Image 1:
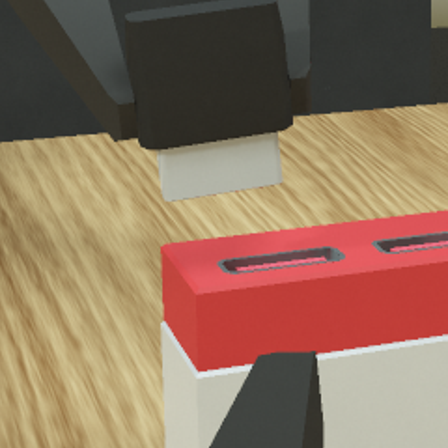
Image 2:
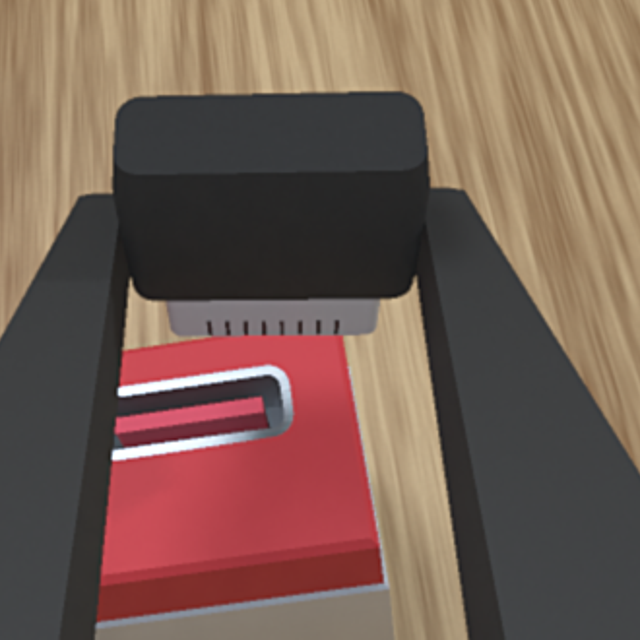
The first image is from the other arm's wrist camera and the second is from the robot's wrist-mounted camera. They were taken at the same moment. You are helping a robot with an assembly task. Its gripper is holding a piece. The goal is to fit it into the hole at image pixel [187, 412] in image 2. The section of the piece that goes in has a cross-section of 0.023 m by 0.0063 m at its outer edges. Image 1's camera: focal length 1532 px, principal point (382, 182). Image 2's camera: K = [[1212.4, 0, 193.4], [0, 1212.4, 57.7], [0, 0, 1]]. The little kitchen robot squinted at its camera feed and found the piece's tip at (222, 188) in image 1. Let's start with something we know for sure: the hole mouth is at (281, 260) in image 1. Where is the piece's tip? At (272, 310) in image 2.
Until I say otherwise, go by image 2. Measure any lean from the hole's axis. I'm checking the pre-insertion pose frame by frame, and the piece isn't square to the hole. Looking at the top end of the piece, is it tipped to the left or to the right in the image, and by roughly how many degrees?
To the right, about 5°

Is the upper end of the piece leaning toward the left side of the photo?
No

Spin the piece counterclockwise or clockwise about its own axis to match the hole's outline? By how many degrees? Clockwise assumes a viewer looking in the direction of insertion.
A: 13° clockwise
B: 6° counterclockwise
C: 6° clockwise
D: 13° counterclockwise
B

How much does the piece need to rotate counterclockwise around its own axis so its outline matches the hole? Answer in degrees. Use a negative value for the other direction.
6

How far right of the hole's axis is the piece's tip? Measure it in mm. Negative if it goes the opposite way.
13.2

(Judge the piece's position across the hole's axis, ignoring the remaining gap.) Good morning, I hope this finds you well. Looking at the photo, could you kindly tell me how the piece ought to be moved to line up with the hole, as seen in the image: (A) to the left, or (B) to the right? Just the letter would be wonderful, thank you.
A

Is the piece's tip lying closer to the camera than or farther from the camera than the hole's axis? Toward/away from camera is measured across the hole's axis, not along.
Farther
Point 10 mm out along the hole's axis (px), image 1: (281, 212)
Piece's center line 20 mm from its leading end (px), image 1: (210, 88)
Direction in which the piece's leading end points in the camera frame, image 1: [0.08, 0.94, 0.34]
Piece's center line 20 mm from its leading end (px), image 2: (270, 220)
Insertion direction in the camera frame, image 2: [0.15, 0.59, 0.79]
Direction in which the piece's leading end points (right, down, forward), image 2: [0.06, 0.61, 0.79]
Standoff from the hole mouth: 17.5 mm
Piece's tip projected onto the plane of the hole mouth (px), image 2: (286, 371)
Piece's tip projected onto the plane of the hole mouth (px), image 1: (224, 273)
